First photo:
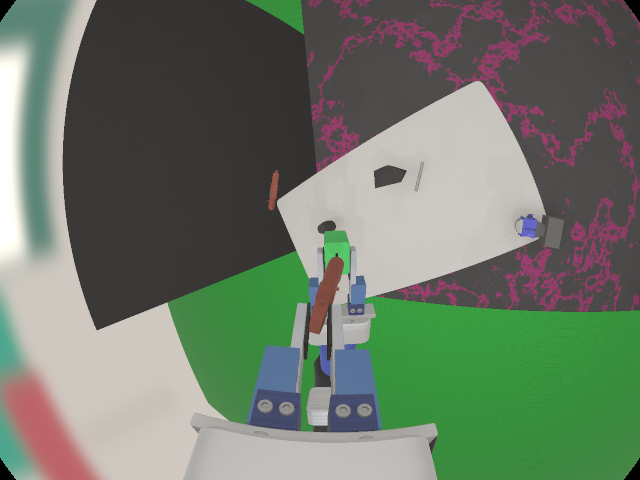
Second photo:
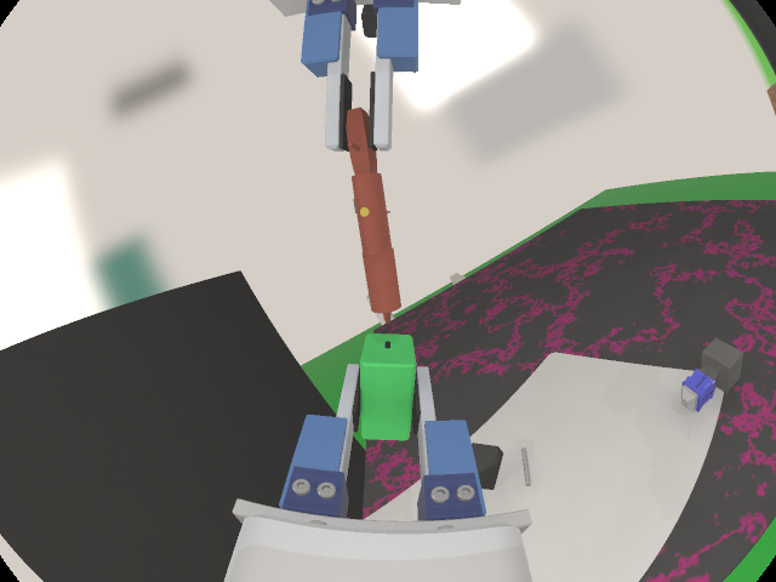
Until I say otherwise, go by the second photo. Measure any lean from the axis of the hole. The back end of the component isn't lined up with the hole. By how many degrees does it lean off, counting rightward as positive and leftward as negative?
-10°

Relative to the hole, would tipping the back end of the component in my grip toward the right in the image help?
Yes

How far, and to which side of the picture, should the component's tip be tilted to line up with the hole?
10° to the left
